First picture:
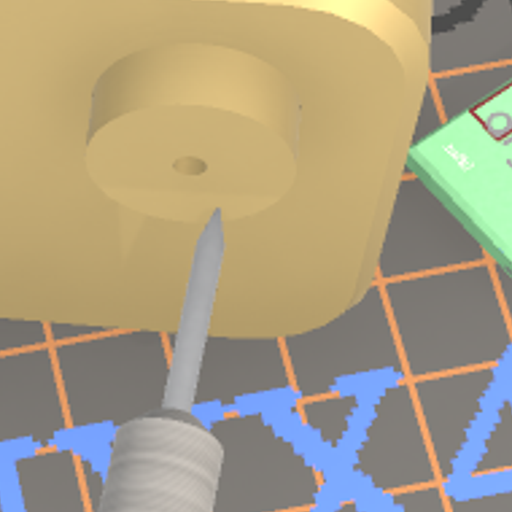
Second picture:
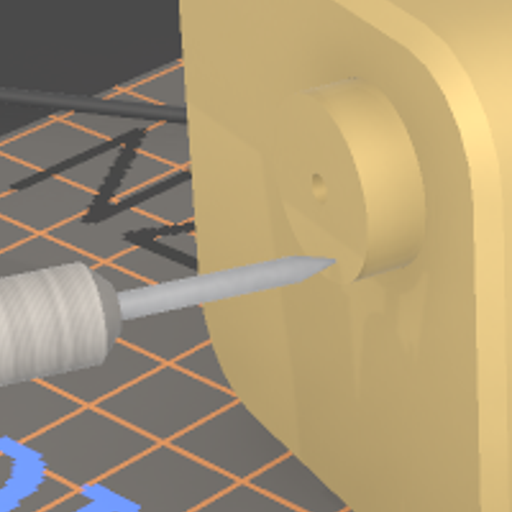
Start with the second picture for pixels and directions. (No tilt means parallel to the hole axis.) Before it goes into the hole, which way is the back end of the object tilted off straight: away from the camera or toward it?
The back end is tilted 4° away from the camera.

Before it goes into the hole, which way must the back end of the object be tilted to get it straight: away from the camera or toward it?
The back end must be tilted 4° toward the camera.

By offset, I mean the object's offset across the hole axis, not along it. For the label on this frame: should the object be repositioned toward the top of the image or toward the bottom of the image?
Top

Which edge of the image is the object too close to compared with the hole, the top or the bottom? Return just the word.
bottom

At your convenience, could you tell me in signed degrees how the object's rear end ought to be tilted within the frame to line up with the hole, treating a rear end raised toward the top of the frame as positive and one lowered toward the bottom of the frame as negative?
-4°

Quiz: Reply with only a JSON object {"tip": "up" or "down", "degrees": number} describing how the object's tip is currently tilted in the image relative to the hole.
{"tip": "down", "degrees": 4}
